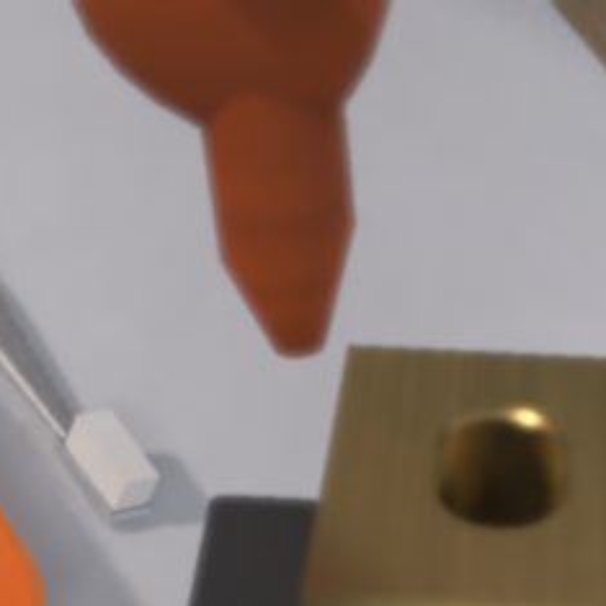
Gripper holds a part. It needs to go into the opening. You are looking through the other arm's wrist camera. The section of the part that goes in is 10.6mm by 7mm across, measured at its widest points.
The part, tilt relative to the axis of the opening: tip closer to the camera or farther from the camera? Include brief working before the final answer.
If it were straight, the part would be seen about 57° from end-on
It's seen about 64° from end-on
Its back end leans 64 - 57 = 7° farther from the camera, so its tip points closer to the camera
Answer: Closer

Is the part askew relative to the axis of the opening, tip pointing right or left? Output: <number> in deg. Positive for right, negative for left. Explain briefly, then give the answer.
Tip at (301, 340)
10 mm back along its center line: (281, 171)
If it were straight, that would be at (292, 180)
The difference has a component of 13.0 px left
At about 18.69 px/mm, that's 13.0 / 18.69 = 0.7 mm
Its back end leans asin(0.7 / 10) = 4° that way, so its tip points right
Answer: 4

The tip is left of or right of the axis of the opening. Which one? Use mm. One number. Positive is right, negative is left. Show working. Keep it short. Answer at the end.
Tip at (301, 340), opening at (501, 466)
Gap along the axis ≈ 8.0 mm
Pushed straight in, it lands at (307, 452)
Its miss has a component of 194.0 px left
Scale that way ≈ 16.35 px/mm
Offset = 194.0 / 16.35 = 11.9 mm
Answer: -11.9

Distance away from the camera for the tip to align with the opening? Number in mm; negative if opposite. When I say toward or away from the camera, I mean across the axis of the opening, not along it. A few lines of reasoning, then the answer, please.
Tip at (301, 340), opening at (501, 466)
Gap along the axis ≈ 8.0 mm
Pushed straight in, it lands at (307, 452)
Its miss has a component of 13.4 px farther from the camera
Scale that way ≈ 9.95 px/mm
Offset = 13.4 / 9.95 = 1.3 mm
Answer: -1.3

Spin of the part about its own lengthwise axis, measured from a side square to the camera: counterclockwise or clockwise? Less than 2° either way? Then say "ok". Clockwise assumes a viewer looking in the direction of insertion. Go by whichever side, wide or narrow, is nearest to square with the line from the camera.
Clockwise

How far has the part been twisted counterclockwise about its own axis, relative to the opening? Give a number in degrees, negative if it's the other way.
0

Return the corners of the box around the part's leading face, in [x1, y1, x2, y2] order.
[274, 323, 327, 358]

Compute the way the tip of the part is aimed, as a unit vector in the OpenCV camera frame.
[0.05, 0.80, 0.60]

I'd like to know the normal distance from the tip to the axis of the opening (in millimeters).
11.9 mm
